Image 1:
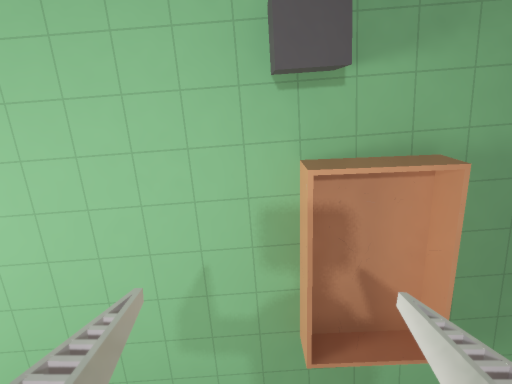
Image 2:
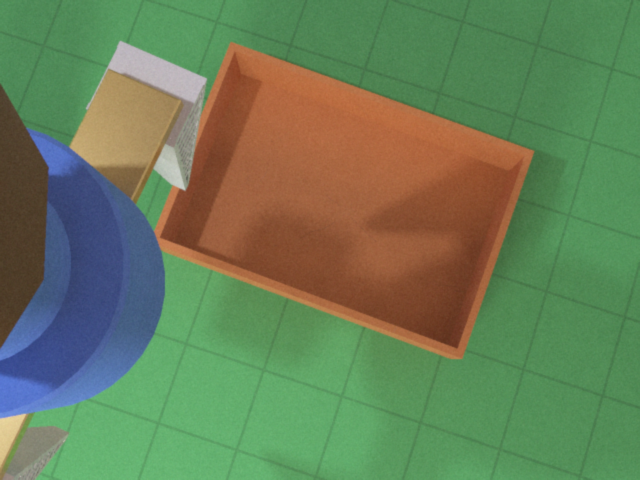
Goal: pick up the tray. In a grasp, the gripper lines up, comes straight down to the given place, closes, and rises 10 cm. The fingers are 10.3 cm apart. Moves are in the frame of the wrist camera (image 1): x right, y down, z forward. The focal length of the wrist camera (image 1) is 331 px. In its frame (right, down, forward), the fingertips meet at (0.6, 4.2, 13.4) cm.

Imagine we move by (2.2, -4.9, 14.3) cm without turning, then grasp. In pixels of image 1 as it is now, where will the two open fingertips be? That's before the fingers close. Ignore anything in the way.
(228, 182) and (351, 185)

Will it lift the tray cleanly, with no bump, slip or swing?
Yes.
